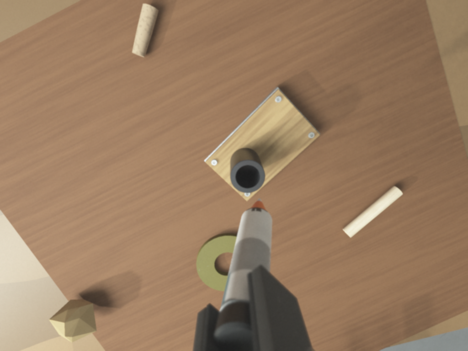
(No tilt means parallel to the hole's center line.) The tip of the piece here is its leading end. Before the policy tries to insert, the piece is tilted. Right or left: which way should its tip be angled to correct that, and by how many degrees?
Left, 10 degrees
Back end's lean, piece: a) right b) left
b
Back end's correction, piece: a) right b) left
a
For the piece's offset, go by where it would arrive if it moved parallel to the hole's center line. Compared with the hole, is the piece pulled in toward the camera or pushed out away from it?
Pushed out
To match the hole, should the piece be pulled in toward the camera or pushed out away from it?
Pulled in
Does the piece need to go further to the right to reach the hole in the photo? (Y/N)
N
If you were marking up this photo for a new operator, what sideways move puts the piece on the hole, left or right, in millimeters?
Left, 4.5 mm
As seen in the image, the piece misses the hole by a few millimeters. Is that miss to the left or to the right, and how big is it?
To the right, 4.5 mm
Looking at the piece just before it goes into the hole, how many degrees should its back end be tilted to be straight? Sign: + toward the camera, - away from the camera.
+2°
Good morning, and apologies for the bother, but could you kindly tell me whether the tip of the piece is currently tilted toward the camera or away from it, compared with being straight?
Toward
